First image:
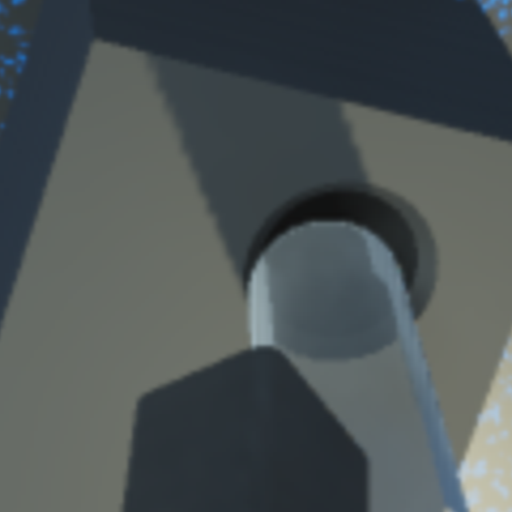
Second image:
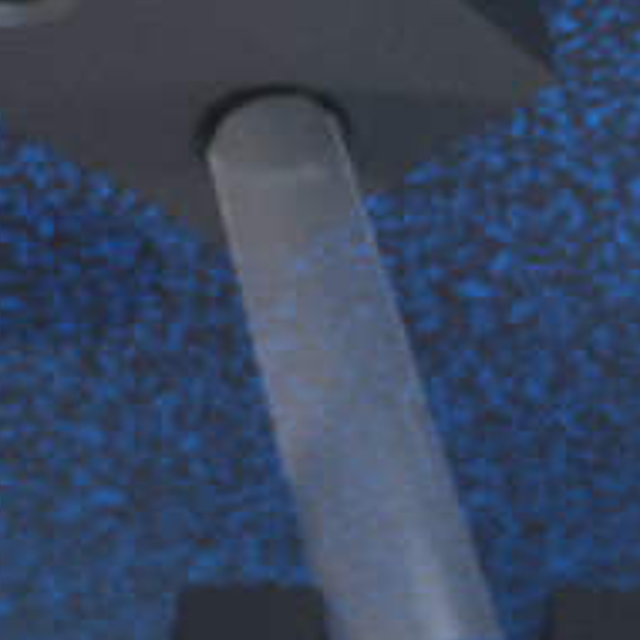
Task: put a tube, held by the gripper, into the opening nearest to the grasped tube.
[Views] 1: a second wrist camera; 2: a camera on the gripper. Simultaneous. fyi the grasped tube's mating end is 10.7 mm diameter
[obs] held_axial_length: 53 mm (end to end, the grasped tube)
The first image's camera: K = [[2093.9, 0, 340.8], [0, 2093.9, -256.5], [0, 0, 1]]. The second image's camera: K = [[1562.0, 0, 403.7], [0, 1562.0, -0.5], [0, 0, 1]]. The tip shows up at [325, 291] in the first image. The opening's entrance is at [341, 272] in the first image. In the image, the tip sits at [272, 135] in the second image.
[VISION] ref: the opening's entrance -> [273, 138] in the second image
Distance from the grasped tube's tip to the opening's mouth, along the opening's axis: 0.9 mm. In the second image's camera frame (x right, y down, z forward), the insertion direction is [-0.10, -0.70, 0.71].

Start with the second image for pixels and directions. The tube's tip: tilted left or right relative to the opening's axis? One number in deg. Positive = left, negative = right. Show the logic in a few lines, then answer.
Tip at [272, 135]
30 mm back along its center line: [360, 451]
If it were straight, that would be at [291, 463]
The difference has a component of 70.3 px right
At about 14.37 px/mm, that's 70.3 / 14.37 = 4.9 mm
Its back end leans asin(4.9 / 30) = 9° that way, so its tip points left
Final answer: 9

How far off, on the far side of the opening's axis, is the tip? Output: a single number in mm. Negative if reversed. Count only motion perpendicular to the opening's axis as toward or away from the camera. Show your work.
The second image: tip at [272, 135], opening at [273, 138]
The first image: tip at [325, 291], opening at [341, 272]
Let g be the gap along the axis, d the offset away from the second image's camera, and s the offset to the right in the second image
s ≈ -0.1 mm
In the second image it looks -0.3 mm out along the axis: 0.76 g + 0.65 d = -0.3
In the first image it looks -1.4 mm across the axis (right is positive): 0.97 d - 0.25 s = -1.4
Solving: g = 0.9 mm, d = -1.5 mm
Final answer: -1.5
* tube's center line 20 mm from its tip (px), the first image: [348, 416]
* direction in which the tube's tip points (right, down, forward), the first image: [-0.07, -0.11, 0.99]
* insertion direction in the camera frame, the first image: [-0.16, -0.24, 0.96]
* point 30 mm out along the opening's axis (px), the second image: [292, 461]
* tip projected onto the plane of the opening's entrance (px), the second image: [271, 127]
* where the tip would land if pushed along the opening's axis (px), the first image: [323, 285]
